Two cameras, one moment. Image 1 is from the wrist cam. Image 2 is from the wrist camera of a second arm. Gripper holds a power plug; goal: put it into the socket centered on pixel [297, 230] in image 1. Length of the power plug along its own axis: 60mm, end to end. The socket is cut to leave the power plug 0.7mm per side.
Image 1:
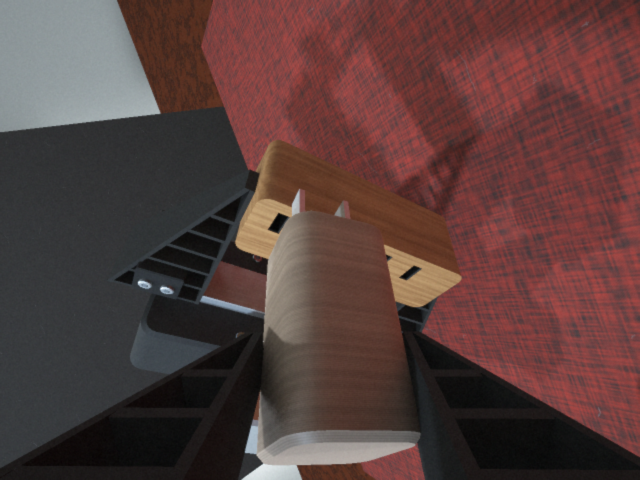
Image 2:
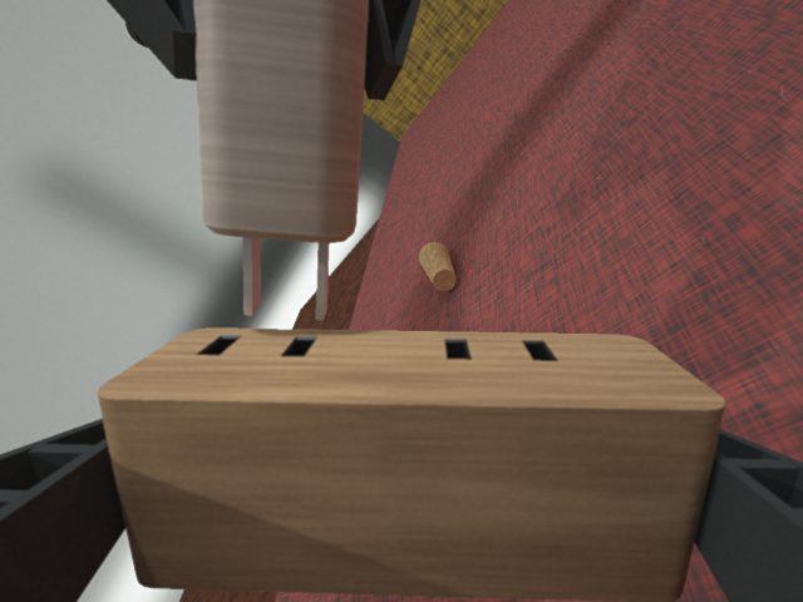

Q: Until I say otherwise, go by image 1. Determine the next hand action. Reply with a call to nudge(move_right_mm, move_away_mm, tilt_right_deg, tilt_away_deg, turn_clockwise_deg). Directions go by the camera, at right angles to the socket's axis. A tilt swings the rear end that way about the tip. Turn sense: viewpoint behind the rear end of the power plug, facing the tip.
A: nudge(-5.8, 13.2, -4, -2, 7)
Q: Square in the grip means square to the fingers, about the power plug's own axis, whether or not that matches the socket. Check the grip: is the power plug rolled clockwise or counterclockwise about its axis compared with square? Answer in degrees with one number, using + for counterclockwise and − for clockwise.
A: -24
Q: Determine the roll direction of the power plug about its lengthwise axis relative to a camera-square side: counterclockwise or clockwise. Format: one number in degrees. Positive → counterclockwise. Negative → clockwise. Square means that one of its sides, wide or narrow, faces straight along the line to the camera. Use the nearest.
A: -24
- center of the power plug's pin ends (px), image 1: (320, 202)
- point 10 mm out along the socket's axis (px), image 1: (295, 256)
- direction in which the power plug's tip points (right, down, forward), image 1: [-0.06, -0.78, 0.62]
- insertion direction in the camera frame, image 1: [0.01, -0.76, 0.65]
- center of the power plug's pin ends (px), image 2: (287, 313)
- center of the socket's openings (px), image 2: (260, 345)
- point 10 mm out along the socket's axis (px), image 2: (254, 283)
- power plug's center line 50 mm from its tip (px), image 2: (291, 13)
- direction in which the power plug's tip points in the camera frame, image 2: [-0.09, 0.96, 0.27]
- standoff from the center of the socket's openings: 1 mm
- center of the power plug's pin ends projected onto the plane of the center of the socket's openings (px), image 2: (287, 317)
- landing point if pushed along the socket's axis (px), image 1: (320, 200)
